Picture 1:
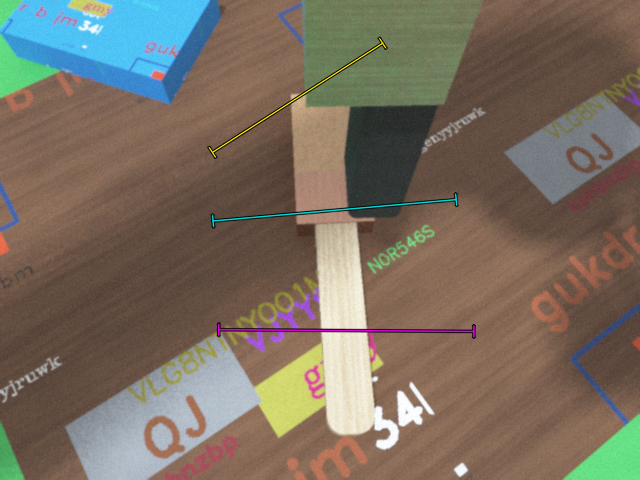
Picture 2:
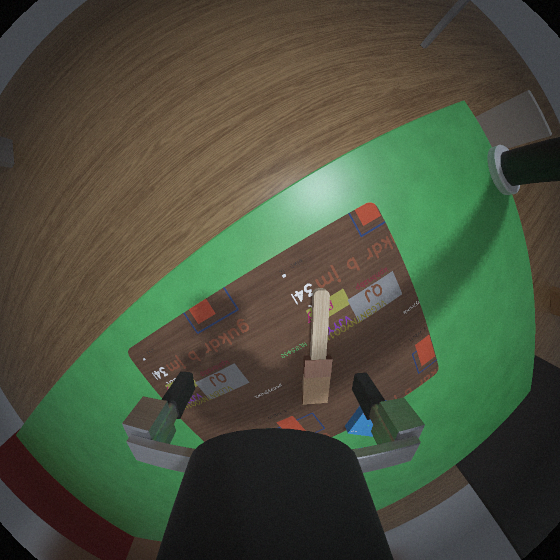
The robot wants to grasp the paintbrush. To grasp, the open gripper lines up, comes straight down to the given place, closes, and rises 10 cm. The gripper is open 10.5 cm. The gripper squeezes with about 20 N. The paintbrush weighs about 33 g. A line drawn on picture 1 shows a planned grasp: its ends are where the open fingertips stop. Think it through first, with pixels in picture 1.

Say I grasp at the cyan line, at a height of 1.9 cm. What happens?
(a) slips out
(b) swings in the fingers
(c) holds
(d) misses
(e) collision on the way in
Open fingertips: (213, 220) and (456, 199)
Way in: clear.
Between the pads: nothing. They close 0.6 cm short of it.
Answer: d
